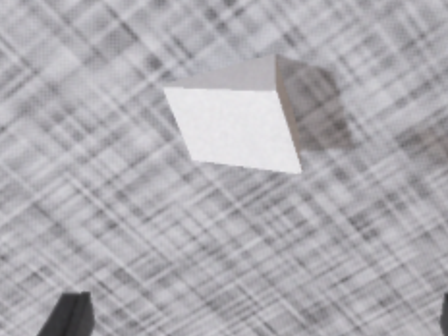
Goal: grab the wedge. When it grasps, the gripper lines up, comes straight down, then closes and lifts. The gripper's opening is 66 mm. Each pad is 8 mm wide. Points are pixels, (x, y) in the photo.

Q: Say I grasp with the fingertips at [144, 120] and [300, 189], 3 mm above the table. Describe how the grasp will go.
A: It slips out of the fingers as they lift.
